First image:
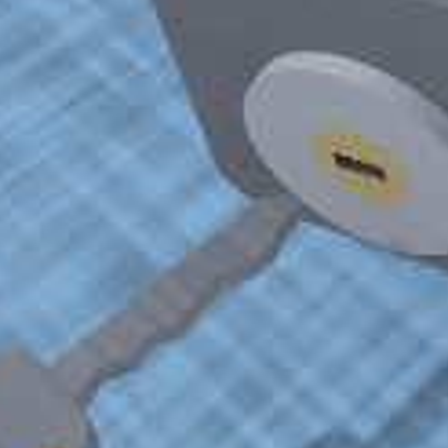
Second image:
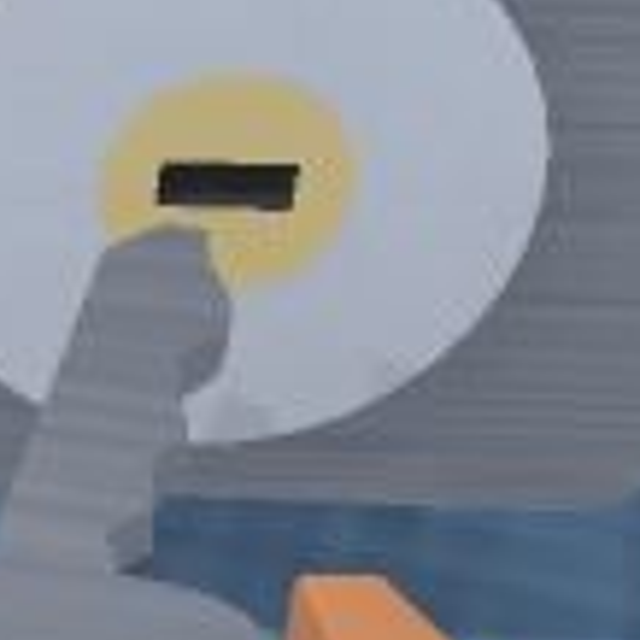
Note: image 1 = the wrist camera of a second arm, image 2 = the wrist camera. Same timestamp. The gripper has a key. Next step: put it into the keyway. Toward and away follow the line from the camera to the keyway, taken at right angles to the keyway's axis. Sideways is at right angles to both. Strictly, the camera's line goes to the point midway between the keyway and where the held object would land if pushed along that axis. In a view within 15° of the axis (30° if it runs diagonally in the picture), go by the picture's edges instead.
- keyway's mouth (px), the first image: x=360, y=166
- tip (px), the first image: x=297, y=204
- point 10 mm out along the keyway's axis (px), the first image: x=311, y=238
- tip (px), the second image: x=184, y=248
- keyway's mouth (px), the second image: x=226, y=185
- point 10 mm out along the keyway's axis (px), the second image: x=263, y=298
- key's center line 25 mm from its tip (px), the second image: x=78, y=557
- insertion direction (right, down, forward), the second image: [0.00, -0.51, 0.86]
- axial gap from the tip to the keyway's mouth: 7.3 mm
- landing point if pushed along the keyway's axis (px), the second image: x=160, y=167
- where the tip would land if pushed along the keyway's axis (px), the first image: x=333, y=154
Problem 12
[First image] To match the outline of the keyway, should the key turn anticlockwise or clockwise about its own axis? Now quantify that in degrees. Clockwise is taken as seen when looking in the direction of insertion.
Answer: clockwise, 5°
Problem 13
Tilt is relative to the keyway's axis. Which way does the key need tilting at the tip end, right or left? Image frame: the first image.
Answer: Left
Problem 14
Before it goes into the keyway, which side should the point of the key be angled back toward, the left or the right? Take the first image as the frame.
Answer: It should be angled back toward the left.
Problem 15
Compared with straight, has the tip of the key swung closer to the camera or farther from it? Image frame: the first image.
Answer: closer
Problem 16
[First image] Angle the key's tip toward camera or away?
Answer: away
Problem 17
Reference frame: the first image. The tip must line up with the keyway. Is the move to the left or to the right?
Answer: right
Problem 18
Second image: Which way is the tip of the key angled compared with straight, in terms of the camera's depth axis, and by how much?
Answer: Away from the camera, 7°
